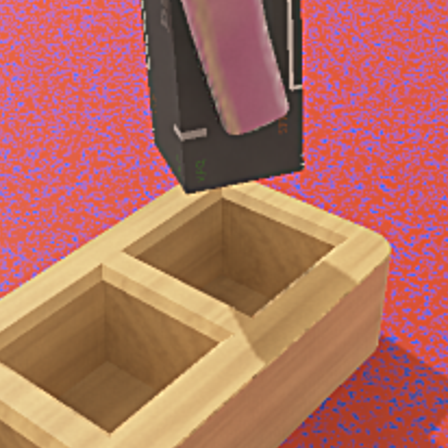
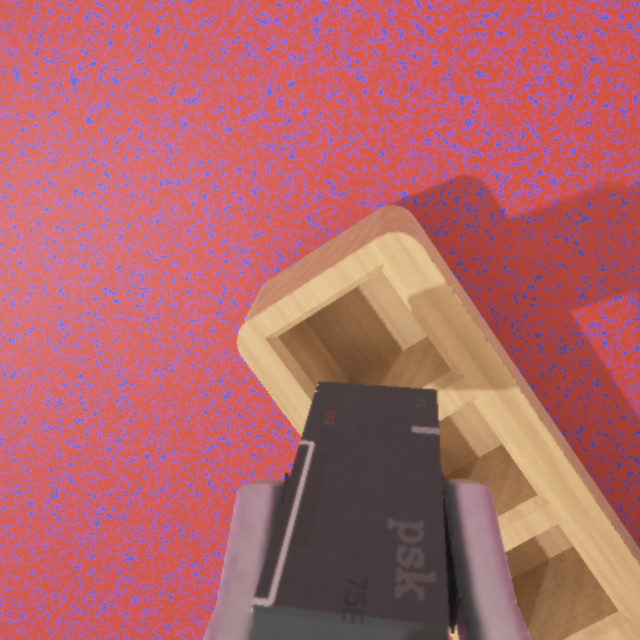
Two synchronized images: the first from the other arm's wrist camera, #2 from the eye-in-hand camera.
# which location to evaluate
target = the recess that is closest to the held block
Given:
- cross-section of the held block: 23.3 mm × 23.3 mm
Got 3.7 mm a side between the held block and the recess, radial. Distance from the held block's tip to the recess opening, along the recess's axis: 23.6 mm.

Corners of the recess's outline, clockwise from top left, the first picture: (134, 250), (222, 189), (336, 239), (251, 309)
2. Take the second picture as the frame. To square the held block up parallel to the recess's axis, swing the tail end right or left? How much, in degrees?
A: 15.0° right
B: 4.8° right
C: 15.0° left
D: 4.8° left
B
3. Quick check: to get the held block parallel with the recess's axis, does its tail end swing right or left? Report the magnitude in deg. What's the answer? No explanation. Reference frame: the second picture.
4.8° right
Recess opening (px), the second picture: (364, 357)
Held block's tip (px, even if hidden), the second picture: (376, 435)
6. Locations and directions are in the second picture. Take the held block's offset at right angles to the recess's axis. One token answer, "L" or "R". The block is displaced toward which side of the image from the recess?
R
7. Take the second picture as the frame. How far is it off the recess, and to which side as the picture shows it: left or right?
2.7 mm to the right
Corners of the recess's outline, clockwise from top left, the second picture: (276, 340), (382, 273), (452, 375), (347, 437)
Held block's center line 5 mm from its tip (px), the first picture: (224, 135)
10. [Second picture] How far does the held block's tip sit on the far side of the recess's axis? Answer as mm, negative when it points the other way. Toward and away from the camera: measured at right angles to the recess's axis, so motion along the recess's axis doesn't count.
3.7
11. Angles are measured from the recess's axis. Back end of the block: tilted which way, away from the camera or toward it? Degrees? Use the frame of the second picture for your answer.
Away from the camera, 2.9°
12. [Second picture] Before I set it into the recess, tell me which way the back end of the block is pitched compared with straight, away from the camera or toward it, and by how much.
Away from the camera by 2.9°
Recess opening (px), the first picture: (235, 244)
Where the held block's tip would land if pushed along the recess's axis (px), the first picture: (223, 254)
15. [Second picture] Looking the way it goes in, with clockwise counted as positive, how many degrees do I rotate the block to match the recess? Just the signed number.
-34.2
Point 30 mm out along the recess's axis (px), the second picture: (362, 439)
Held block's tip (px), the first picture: (226, 158)
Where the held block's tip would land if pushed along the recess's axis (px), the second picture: (375, 372)
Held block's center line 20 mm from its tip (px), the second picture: (367, 519)
